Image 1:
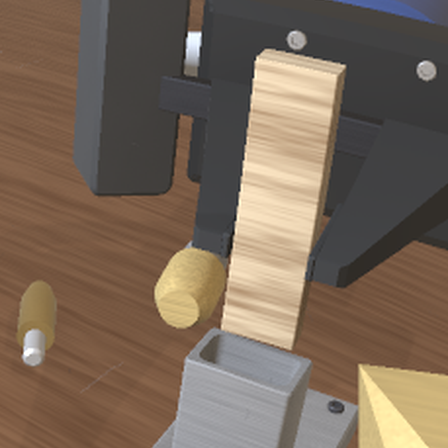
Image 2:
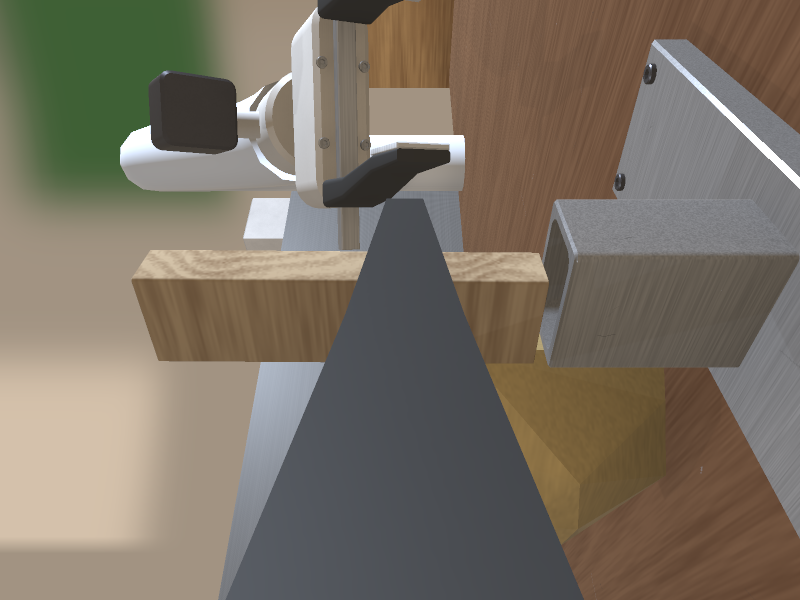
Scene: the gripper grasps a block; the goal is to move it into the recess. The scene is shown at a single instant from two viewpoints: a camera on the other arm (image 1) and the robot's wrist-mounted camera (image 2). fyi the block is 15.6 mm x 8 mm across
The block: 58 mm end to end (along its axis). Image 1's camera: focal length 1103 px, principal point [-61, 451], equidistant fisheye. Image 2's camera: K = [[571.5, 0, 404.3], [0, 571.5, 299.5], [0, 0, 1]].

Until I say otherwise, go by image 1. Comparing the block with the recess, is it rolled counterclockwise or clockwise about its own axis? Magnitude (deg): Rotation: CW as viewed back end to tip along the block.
4° counterclockwise
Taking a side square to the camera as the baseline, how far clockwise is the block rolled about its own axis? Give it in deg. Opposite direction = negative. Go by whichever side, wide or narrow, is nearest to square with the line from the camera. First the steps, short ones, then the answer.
Across its tip, its midline runs from [225, 321] to [297, 341]
Square to the camera, that would run from [224, 324] to [298, 338]
So it's rolled about 11° clockwise
So: 11
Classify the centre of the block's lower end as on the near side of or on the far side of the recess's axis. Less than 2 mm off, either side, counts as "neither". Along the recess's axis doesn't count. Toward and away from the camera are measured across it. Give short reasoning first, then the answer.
Image 1: tip at [261, 331], recess at [250, 359]
Image 2: tip at [536, 309], recess at [551, 285]
Let g be the gap along the axis, d the offset away from image 1's camera, and s the offset to the right in image 1
s ≈ 1.2 mm
In image 1 it looks 6.1 mm out along the axis: 0.86 g + 0.52 d = 6.1
In image 2 it looks 2.2 mm out along the axis: 0.97 g - 0.22 d + 0.1 s = 2.2
Solving: g = 3.5 mm, d = 6.0 mm
So: far side
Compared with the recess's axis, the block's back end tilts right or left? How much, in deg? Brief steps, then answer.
Tip at [261, 331]
50 mm back along its center line: [296, 100]
If it were straight, that would be at [299, 100]
The difference has a component of 2.5 px left
At about 5.39 px/mm, that's 2.5 / 5.39 = 0.5 mm
Its back end leans asin(0.5 / 50) = 1° that way, so its tip points right
So: 1° left
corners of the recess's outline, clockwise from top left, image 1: [217, 332], [303, 361], [285, 388], [195, 357]
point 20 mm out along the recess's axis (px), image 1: [265, 272]
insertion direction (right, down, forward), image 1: [0.00, 0.79, 0.61]
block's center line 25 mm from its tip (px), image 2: [371, 308]
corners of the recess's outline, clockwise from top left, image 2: [554, 212], [570, 258], [548, 354], [535, 306]
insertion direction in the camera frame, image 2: [1.00, 0.00, 0.00]
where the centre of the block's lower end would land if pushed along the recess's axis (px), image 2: [559, 309]
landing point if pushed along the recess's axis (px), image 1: [258, 345]
